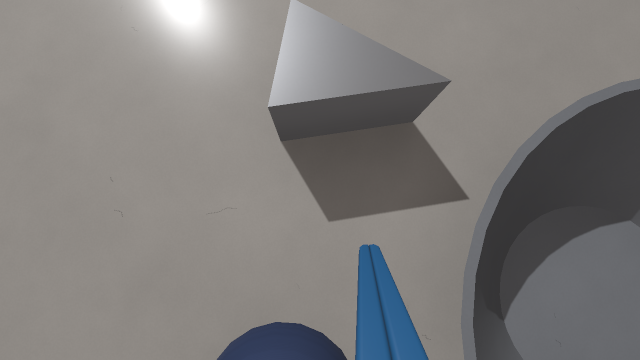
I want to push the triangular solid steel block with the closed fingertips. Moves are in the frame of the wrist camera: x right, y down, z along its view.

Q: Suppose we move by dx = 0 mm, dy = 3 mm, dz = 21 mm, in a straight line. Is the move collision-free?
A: Yes.
